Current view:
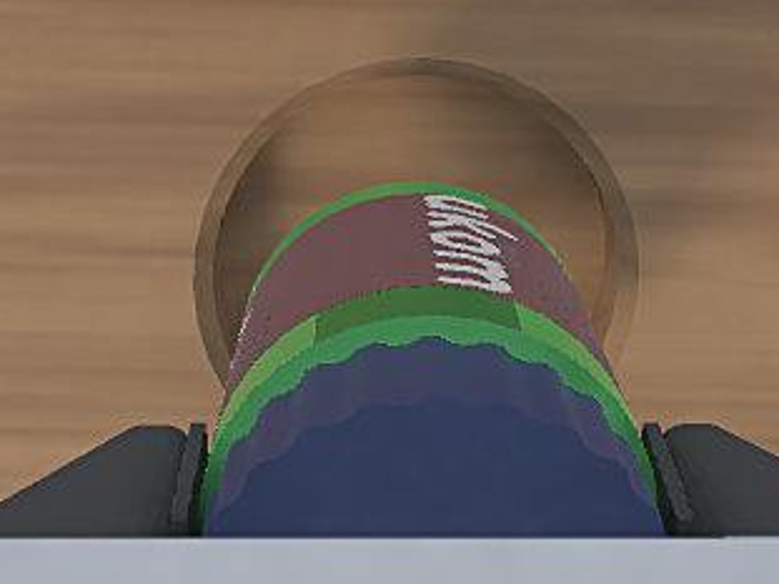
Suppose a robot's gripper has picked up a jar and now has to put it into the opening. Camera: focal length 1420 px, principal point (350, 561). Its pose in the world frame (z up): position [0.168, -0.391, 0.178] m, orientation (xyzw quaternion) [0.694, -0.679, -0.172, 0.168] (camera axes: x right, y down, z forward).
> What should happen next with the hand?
It's lined up and straight, so push it straight in.

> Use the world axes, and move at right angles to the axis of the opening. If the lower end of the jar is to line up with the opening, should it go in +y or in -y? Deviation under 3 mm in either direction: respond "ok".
ok

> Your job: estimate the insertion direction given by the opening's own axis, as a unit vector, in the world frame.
[0.00, 0.00, -1.00]

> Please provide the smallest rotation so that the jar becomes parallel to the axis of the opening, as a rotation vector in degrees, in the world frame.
[0, 0, 0]

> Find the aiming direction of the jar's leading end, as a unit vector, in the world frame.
[0.00, 0.00, -1.00]

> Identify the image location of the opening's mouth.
(415, 291)

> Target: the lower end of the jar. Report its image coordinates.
(412, 348)

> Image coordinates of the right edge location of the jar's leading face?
(563, 334)

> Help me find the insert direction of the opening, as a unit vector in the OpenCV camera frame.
[0.01, -0.47, 0.88]

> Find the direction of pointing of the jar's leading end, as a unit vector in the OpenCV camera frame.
[0.01, -0.46, 0.89]

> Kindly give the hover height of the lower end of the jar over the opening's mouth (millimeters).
11.1

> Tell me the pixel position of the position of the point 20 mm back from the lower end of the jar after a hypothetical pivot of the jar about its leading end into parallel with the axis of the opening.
(417, 419)

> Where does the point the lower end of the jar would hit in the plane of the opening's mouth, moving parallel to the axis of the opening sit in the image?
(409, 316)
